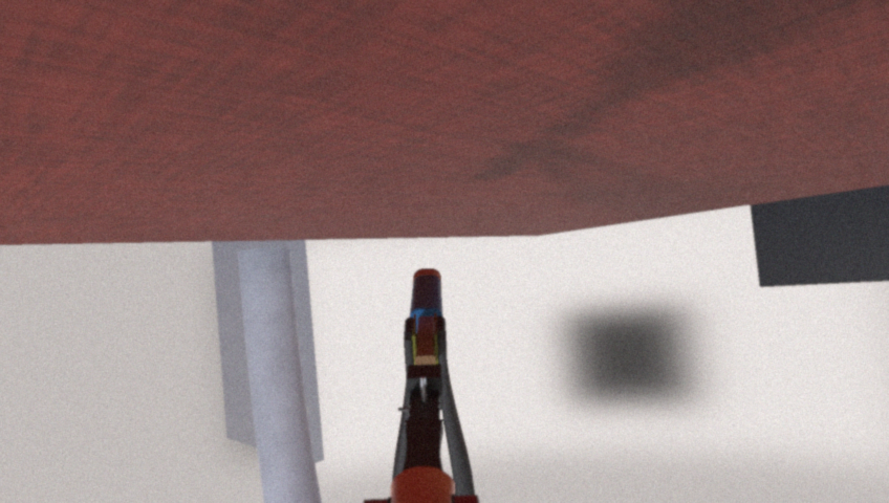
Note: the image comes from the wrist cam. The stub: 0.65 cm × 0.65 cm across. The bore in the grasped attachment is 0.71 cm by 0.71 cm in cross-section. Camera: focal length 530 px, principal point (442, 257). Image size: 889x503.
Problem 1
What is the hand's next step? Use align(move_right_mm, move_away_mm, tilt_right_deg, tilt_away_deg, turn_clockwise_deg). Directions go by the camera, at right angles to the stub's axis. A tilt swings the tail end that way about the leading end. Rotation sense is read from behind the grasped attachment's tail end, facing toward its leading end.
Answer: align(0.0, 0.0, 0, 0, 0)
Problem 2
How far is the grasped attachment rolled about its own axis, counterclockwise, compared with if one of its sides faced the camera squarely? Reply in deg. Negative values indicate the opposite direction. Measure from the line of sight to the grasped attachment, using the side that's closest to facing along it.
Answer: 3
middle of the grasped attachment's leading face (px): (425, 379)
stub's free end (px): (425, 365)
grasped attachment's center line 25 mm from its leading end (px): (424, 424)
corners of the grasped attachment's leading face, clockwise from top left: (407, 364), (441, 363), (442, 394), (408, 395)
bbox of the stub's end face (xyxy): [415, 355, 435, 374]
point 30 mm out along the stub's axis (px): (424, 414)
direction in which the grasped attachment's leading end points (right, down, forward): [-0.02, -0.25, 0.97]
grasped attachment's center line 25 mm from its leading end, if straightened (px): (424, 424)
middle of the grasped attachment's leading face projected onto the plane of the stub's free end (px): (425, 365)
